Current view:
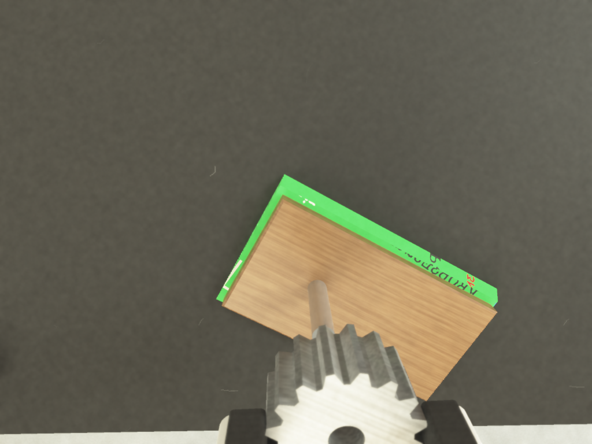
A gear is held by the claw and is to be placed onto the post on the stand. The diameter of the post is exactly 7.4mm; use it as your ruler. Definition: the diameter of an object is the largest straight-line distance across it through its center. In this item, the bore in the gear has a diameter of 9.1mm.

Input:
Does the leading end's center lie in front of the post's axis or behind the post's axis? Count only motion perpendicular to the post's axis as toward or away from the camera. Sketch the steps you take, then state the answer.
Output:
Leading end at [336, 383], post at [323, 336]
Gap along the axis ≈ 16.5 mm
Pushed straight on, it lands at [330, 348]
Its miss has a component of 12.4 px away from the viewer
Scale that way ≈ 2.66 px/mm
Offset = 12.4 / 2.66 = 4.7 mm
Answer: Behind
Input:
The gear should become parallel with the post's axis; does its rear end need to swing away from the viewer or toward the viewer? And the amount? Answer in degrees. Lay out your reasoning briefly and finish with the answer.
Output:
If it were straight, the gear would be seen about 40° from end-on
It's seen about 40° from end-on
Its rear end leans 40 - 40 = 0°
Answer: 0°
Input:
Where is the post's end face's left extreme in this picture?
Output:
[312, 338]
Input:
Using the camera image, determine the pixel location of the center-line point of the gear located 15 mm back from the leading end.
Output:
[343, 423]
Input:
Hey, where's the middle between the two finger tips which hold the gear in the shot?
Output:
[343, 423]
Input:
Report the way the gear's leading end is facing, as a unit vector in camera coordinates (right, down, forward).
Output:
[-0.04, -0.34, 0.94]
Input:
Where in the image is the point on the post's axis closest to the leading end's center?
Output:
[328, 370]
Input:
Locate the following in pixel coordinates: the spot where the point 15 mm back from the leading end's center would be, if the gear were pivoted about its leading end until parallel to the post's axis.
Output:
[342, 422]
